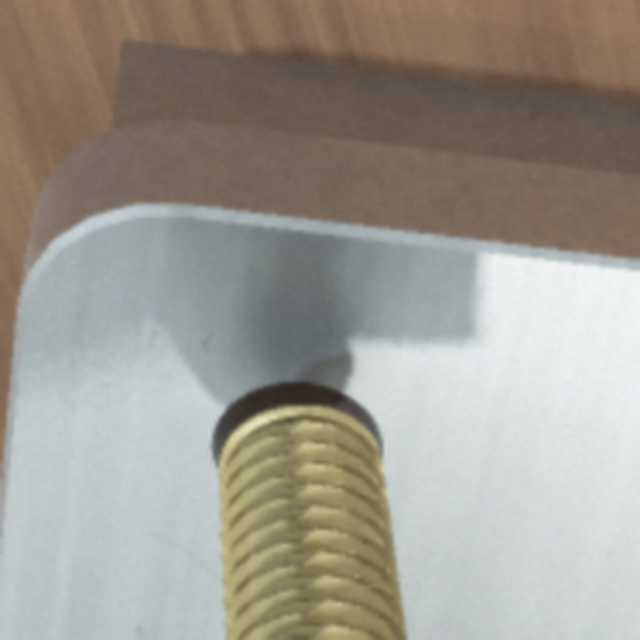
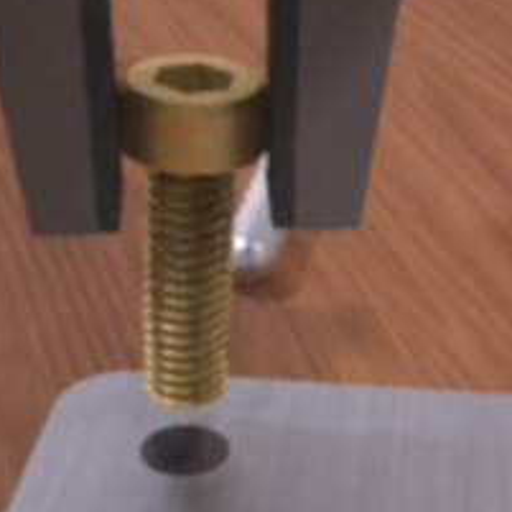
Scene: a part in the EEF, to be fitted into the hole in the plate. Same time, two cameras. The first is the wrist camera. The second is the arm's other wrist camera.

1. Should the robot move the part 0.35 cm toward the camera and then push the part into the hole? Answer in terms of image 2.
No. Tilt the part's tail end 3° left, pivoting on its leading end. Then make that move, and push it straight in.
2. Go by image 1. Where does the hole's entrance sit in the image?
(297, 447)
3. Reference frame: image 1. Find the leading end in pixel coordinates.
(300, 462)
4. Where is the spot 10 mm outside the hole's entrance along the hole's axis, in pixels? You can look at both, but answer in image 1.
(298, 606)
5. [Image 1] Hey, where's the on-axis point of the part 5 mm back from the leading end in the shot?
(307, 544)
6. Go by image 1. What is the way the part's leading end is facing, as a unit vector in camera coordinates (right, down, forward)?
[0.00, -0.47, 0.88]
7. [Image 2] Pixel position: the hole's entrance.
(184, 449)
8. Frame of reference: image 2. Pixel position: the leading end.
(185, 388)
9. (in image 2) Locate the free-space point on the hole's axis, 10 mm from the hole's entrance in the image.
(180, 357)
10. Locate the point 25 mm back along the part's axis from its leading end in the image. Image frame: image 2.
(192, 129)
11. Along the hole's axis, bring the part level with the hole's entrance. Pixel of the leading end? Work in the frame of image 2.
(186, 429)
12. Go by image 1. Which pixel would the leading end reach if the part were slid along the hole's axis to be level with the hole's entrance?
(299, 394)
